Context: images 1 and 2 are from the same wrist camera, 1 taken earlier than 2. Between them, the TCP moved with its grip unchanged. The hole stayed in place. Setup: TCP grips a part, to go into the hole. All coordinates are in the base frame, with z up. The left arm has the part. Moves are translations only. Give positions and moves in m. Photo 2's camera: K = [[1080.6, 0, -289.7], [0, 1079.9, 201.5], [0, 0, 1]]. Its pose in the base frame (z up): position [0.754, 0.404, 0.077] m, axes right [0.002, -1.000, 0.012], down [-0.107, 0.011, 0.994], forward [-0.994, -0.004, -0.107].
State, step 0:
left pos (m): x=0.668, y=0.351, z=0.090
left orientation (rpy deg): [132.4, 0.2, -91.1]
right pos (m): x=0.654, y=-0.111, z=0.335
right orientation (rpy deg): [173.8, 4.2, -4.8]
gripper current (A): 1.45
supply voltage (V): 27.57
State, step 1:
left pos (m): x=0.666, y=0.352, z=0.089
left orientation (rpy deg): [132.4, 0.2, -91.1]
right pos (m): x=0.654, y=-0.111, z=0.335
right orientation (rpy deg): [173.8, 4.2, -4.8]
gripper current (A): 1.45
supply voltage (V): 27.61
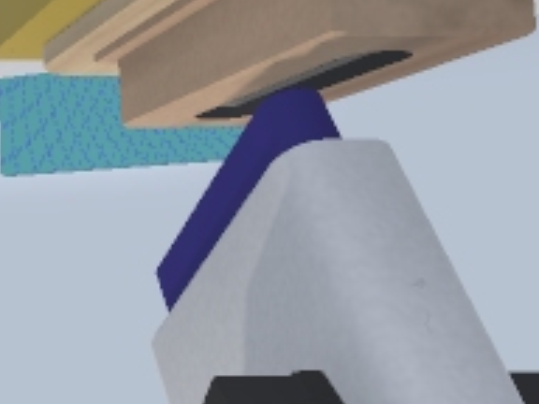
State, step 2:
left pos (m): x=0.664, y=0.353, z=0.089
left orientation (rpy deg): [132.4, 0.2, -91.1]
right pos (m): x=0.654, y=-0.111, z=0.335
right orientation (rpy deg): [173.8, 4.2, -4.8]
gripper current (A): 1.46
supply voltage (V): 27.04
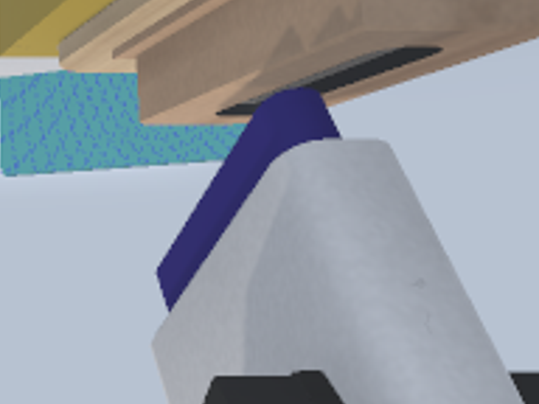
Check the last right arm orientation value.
[173.8, 4.2, -4.8]
